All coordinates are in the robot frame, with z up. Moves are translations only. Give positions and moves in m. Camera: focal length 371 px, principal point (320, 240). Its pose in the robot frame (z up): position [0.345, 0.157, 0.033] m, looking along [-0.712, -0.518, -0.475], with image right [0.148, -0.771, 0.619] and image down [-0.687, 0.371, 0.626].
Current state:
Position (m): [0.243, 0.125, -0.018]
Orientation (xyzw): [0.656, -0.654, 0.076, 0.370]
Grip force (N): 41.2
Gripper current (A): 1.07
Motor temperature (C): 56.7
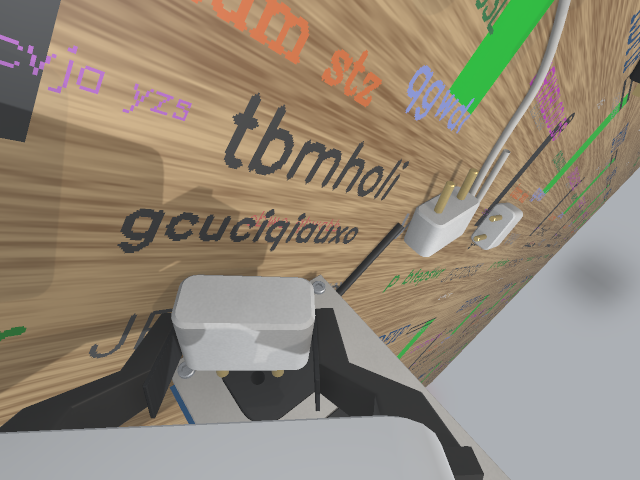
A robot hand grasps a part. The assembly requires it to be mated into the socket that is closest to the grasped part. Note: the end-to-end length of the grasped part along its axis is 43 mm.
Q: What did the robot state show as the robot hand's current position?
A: [0.243, 0.125, -0.018]
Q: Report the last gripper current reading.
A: 1.07 A
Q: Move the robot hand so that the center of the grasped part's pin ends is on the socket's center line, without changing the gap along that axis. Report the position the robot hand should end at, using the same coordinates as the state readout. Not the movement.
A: [0.244, 0.114, -0.015]
